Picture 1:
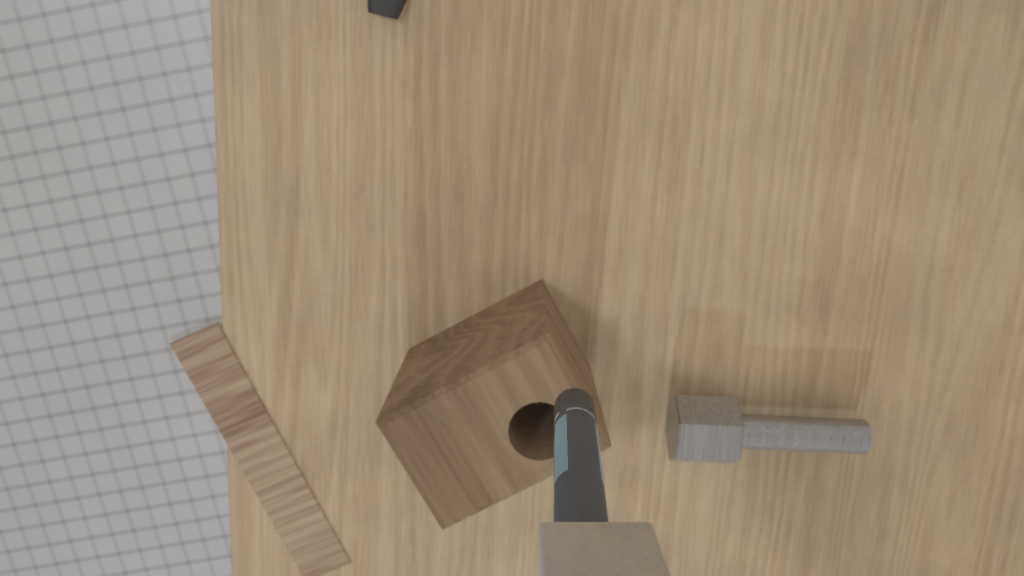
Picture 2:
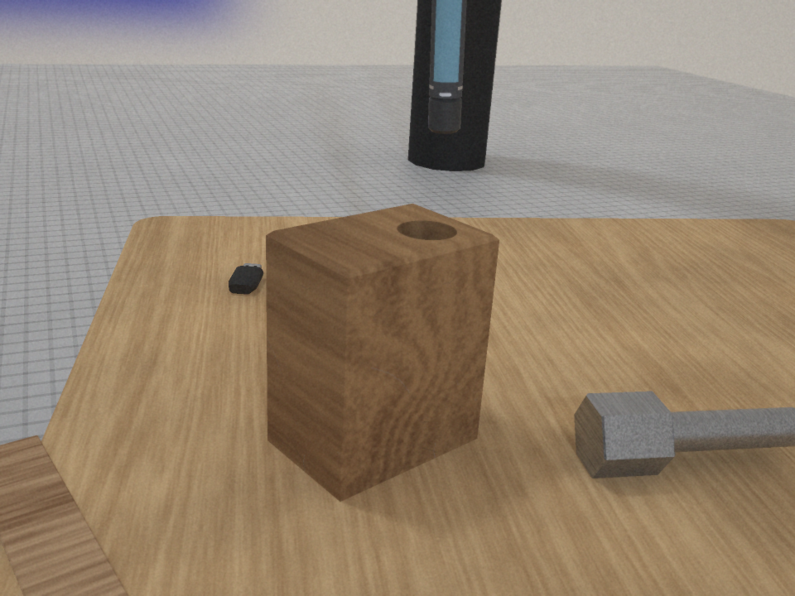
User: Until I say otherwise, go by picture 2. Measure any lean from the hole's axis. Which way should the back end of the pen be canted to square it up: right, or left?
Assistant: It should be canted right.
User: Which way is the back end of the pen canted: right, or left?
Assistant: It's canted left.
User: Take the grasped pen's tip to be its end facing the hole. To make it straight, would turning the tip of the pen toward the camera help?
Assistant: Yes
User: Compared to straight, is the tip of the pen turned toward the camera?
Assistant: No
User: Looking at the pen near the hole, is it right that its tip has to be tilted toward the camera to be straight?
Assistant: Yes
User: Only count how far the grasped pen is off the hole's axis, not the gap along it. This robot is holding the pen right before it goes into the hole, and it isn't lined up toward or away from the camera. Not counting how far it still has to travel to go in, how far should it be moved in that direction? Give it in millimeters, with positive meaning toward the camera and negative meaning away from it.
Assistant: +18.4 mm
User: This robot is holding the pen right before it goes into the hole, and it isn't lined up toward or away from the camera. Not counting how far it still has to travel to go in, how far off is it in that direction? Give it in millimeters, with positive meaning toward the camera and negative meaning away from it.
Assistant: -18.4 mm
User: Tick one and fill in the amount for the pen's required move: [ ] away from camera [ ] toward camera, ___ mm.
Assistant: Toward camera, 18.4 mm
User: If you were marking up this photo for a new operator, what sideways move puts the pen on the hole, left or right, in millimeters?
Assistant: Left, 2.6 mm
